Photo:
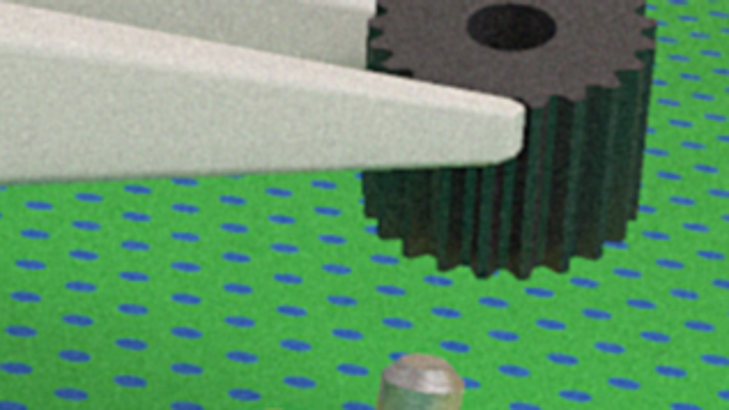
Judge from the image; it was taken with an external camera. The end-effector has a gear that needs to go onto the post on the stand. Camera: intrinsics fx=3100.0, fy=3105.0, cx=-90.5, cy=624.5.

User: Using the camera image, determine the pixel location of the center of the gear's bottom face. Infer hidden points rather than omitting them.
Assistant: [499, 198]
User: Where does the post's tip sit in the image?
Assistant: [425, 362]
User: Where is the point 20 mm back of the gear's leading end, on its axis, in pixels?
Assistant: [509, 49]
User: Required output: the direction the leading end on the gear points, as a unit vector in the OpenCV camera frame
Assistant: [0.07, 0.73, 0.68]
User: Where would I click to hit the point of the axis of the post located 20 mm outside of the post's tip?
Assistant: [453, 199]
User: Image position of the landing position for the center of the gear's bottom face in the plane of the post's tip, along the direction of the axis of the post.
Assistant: [468, 367]
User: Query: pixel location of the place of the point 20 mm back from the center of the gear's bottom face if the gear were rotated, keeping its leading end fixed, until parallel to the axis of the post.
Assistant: [529, 27]
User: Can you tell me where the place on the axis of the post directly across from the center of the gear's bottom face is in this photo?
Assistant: [454, 193]
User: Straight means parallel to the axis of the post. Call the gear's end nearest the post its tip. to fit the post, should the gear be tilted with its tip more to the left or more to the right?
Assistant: left
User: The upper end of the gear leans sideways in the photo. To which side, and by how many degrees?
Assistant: Left, 5°
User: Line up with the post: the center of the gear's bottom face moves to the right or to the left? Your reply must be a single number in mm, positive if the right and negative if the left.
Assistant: -5.0
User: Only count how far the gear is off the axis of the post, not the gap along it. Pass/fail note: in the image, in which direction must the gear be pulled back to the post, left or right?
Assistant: Left
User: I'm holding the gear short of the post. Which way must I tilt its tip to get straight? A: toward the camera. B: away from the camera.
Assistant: A
